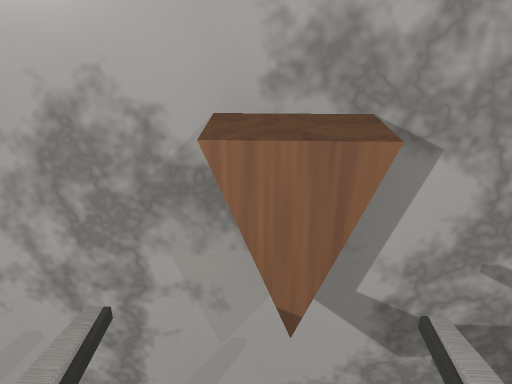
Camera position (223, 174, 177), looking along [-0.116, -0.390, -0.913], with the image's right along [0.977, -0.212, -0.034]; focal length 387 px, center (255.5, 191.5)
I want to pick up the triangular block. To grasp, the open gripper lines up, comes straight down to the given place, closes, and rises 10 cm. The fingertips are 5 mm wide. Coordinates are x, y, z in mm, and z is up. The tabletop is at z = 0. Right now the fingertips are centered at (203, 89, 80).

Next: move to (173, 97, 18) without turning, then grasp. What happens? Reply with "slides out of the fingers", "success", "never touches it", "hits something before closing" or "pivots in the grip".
hits something before closing

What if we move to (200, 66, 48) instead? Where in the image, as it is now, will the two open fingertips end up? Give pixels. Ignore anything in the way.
(153, 304) and (387, 311)

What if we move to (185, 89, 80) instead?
(61, 320) and (360, 329)

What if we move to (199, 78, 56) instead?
(135, 293) and (386, 301)

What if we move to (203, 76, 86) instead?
(120, 356) and (427, 367)

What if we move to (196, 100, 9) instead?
(145, 194) and (349, 199)

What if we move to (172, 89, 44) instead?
(74, 263) and (309, 270)
